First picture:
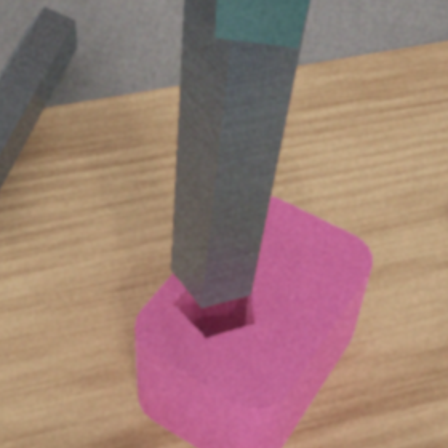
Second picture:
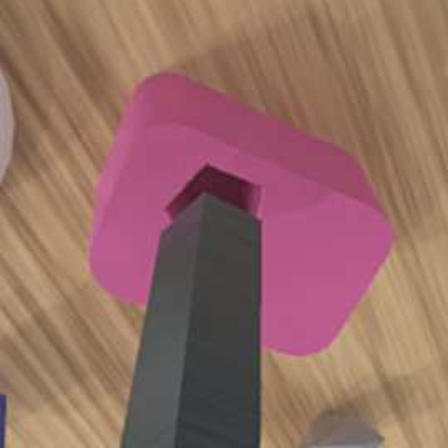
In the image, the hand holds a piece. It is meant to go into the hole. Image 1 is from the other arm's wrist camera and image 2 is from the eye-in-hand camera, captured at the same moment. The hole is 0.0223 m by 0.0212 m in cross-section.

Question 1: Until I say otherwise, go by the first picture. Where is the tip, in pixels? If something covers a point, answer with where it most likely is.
(214, 272)
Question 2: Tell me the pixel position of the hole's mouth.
(217, 302)
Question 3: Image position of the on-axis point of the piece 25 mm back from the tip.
(221, 216)
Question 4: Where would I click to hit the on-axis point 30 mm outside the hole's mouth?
(222, 229)
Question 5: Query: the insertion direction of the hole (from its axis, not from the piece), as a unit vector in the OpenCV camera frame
[-0.02, 0.69, 0.73]
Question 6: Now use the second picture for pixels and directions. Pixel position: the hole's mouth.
(217, 213)
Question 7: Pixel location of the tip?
(214, 239)
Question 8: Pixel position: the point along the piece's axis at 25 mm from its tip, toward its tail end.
(207, 306)
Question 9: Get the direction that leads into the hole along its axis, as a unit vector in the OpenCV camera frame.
[-0.12, -0.64, 0.76]
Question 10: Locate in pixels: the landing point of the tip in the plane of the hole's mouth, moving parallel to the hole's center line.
(209, 208)
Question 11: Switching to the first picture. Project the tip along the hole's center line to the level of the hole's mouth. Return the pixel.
(212, 306)
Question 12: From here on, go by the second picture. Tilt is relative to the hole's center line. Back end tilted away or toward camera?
away
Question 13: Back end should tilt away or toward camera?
toward
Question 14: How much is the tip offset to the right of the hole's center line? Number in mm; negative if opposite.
-2
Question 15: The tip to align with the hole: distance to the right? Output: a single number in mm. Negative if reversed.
2
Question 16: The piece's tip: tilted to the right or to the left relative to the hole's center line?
right
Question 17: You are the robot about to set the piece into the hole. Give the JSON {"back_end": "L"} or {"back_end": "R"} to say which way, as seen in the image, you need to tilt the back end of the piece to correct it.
{"back_end": "R"}
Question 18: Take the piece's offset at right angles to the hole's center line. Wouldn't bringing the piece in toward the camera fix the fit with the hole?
No
